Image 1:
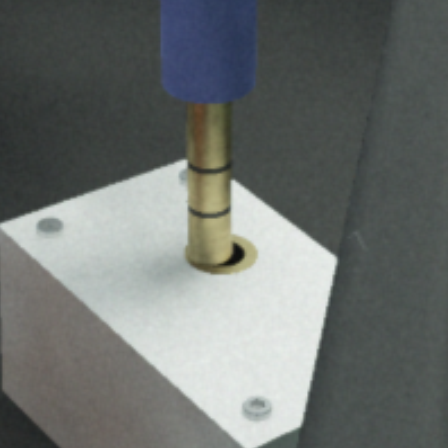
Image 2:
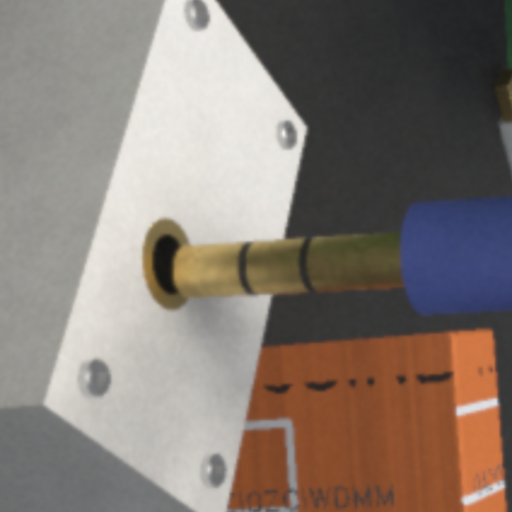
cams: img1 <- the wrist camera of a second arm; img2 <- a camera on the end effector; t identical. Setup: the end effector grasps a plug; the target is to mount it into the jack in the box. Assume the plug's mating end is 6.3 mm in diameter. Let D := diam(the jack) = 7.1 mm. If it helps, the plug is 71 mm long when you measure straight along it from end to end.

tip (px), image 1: (209, 257)
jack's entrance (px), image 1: (221, 253)
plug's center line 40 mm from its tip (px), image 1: (208, 16)
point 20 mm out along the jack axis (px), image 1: (226, 138)
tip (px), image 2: (180, 272)
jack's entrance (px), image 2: (169, 264)
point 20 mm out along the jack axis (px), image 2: (327, 249)
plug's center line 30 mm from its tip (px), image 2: (421, 258)
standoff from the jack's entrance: 0.2 mm
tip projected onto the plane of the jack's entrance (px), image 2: (178, 272)
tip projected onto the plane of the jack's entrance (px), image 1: (209, 258)

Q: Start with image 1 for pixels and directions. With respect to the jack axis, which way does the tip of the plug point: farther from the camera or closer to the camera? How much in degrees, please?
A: 0°

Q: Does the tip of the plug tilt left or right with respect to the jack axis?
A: right

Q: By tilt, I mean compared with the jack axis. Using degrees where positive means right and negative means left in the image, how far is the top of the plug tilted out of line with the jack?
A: -2°

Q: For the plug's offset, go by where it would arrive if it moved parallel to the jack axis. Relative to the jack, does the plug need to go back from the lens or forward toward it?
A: Back from the lens, 1.4 mm.

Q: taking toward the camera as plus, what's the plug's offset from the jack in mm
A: +1.4 mm
